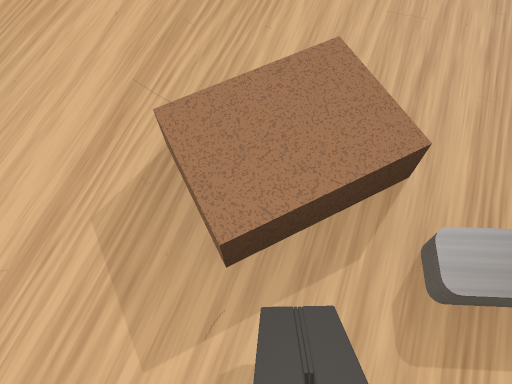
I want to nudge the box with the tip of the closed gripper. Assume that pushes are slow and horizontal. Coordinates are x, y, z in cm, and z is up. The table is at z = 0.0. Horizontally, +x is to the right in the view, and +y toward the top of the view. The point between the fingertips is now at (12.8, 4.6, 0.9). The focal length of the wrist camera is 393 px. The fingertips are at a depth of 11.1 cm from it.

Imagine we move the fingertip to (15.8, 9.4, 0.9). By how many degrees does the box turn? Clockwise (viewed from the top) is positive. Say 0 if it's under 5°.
-17

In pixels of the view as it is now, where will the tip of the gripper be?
(378, 169)

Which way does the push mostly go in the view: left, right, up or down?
up

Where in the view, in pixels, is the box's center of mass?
(286, 144)
